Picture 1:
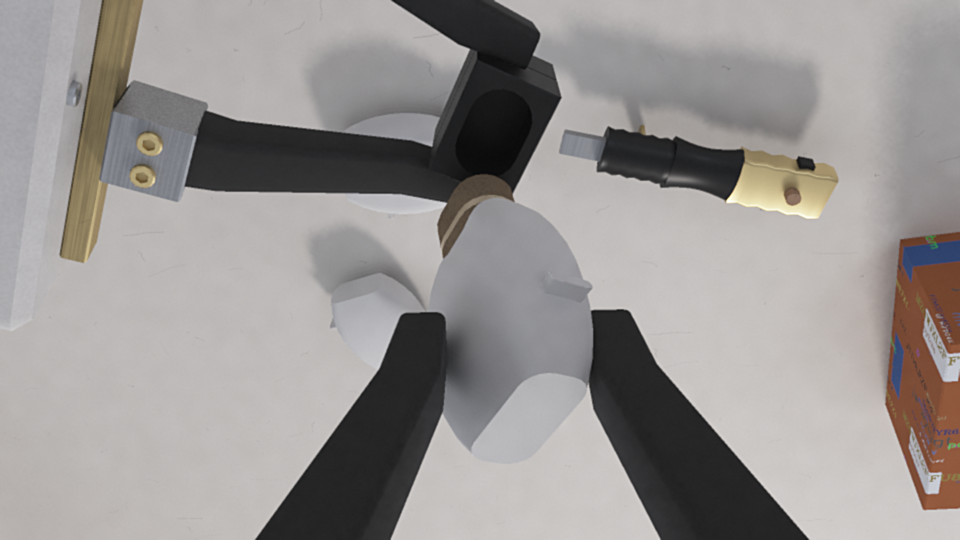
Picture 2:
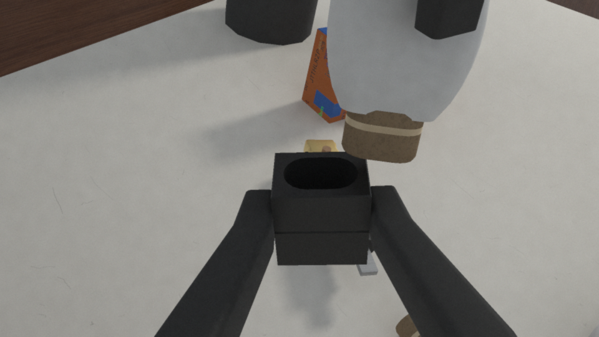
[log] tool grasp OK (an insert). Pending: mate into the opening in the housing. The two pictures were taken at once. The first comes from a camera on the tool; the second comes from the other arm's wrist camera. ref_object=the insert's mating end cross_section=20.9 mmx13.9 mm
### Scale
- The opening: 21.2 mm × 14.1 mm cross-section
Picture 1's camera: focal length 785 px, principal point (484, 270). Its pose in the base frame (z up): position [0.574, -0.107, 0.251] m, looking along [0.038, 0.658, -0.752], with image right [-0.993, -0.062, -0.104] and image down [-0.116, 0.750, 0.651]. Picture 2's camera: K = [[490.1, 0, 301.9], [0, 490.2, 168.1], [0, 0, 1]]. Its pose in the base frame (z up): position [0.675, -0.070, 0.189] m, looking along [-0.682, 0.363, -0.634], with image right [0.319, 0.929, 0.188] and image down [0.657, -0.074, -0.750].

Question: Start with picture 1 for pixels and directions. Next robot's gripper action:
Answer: Tilt the insert's tail end 10° left and 14° to the near side, pivoting on its leading end. Twist it 2° counterclockwise, as seen from its tail end. Shift the insert 4.2 mm right and 15.8 mm to the near side. Then guide it straight in.
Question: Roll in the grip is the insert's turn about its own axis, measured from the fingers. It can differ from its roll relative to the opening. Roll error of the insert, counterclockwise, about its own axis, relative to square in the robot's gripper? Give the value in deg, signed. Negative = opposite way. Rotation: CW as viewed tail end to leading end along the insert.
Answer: -29
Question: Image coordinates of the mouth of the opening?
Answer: (493, 134)
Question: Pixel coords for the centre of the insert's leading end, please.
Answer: (473, 209)
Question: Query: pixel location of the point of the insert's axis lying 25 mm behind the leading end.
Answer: (493, 286)
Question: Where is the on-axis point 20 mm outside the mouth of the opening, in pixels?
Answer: (494, 169)
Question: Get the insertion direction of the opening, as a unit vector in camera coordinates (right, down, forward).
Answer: [0.00, -0.49, 0.87]
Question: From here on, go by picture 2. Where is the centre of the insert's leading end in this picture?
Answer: (377, 151)
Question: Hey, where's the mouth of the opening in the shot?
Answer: (320, 172)
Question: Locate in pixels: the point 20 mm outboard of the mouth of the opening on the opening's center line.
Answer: (319, 113)
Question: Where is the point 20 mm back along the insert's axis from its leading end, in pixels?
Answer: (391, 82)
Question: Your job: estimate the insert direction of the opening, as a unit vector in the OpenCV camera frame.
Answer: [0.04, 0.77, 0.64]
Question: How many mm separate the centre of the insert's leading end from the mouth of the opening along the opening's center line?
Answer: 5.2 mm
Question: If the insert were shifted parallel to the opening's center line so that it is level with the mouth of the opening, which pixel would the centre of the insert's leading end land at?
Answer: (376, 166)
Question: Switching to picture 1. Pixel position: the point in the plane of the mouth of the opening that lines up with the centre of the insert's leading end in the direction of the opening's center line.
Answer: (474, 200)
